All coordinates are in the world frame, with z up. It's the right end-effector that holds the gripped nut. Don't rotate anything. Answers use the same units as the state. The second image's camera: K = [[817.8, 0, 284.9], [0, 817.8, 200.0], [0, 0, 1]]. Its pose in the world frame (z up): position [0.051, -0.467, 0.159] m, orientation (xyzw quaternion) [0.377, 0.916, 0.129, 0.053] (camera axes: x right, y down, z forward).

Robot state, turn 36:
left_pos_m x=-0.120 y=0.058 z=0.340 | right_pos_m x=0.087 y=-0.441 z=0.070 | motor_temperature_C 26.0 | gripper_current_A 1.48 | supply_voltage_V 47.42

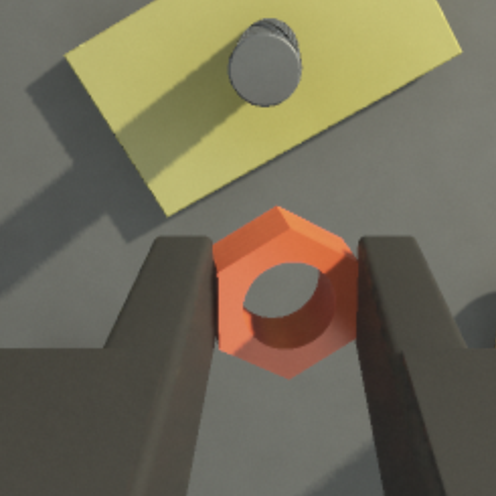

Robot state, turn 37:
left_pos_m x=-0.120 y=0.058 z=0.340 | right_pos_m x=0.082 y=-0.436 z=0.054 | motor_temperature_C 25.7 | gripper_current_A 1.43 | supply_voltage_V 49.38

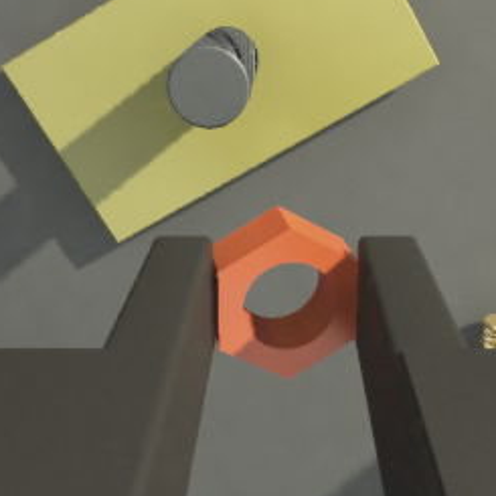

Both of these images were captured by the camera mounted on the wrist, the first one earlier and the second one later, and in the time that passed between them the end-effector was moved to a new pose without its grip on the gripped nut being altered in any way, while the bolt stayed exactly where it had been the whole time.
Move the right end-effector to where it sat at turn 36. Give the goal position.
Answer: x=0.087 y=-0.441 z=0.070
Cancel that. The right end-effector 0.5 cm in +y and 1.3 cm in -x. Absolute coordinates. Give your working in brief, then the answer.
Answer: Now at x=0.082 y=-0.436 z=0.054
Move by x=-0.013 y=0.005 z=0.000
x: 0.082 - 0.013 = 0.069
y: -0.436 + 0.005 = -0.431
z: 0.054 + 0.000 = 0.054
Final answer: x=0.069 y=-0.431 z=0.054
